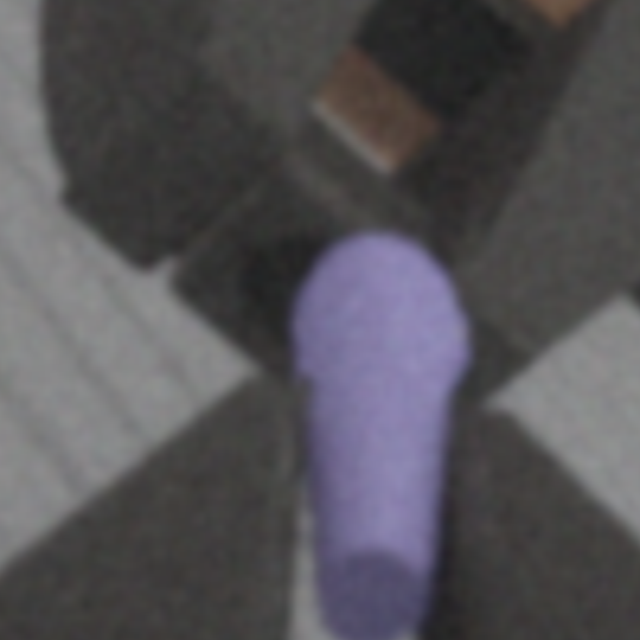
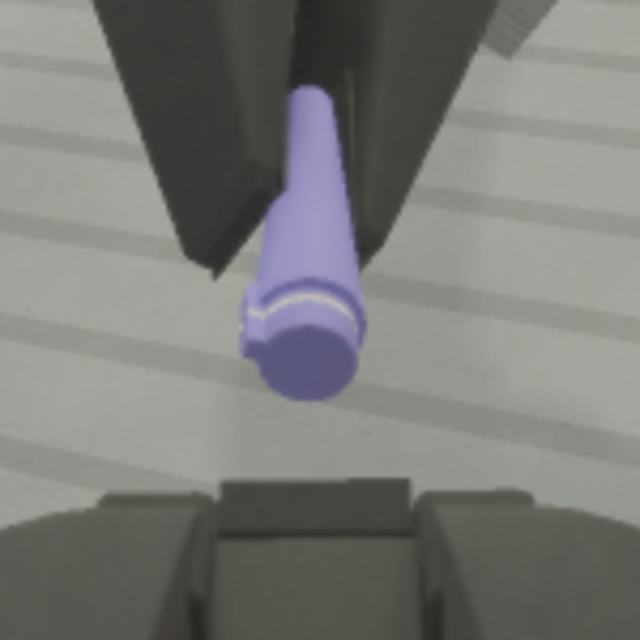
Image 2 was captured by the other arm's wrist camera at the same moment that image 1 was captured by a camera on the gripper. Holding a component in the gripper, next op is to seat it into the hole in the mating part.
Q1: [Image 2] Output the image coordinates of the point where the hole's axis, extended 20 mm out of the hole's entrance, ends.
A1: (314, 387)
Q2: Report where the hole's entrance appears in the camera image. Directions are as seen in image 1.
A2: (301, 299)
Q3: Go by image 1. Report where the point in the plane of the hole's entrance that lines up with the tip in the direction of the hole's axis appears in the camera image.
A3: (377, 233)
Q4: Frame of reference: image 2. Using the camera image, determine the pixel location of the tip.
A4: (307, 364)
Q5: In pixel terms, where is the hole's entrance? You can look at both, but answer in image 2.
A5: (315, 535)
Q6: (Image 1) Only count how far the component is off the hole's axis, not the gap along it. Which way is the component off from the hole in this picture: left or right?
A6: right
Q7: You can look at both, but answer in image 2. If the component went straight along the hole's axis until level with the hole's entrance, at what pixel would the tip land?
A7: (307, 468)
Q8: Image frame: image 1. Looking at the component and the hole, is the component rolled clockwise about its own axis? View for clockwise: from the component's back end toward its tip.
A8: No
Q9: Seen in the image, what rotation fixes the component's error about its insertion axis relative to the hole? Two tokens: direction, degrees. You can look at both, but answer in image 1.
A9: clockwise 19.0
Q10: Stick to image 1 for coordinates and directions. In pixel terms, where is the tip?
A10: (376, 296)
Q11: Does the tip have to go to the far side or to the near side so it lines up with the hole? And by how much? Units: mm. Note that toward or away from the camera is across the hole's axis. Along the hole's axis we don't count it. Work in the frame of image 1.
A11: 5.5 mm to the far side
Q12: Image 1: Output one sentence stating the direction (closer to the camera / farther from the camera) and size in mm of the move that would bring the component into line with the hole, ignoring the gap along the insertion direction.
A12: Move it 5.5 mm farther from the camera.
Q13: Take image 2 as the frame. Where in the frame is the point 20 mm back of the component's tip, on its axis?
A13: (307, 237)
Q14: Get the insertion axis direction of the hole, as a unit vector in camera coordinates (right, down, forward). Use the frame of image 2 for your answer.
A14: [0.00, 0.68, -0.73]
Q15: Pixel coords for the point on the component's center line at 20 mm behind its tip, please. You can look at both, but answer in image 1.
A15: (374, 409)
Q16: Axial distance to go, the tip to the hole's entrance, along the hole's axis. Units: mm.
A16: 13.7 mm
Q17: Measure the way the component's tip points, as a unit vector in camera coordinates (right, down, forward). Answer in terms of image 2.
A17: [0.00, 0.68, -0.73]
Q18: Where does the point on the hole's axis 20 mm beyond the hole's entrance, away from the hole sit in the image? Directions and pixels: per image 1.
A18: (290, 401)
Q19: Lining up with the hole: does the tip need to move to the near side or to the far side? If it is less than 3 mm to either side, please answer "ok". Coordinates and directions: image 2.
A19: Far side
